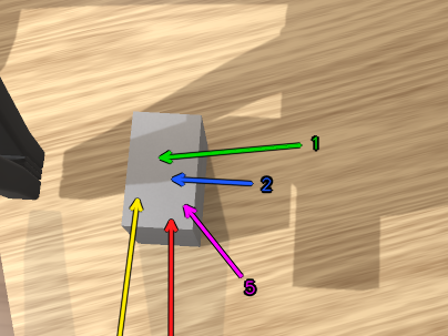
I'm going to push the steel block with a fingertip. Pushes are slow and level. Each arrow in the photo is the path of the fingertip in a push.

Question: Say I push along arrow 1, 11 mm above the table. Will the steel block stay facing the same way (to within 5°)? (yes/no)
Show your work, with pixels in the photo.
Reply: The push goes from (299, 145) to (161, 157).
In the photo, it goes mostly left.
The center of mass is at (168, 182). Projected to the push's height, it's at (170, 187).
The push's line passes above the center of mass.
Pushing left, above the center of mass, turns it counterclockwise.
Answer: no
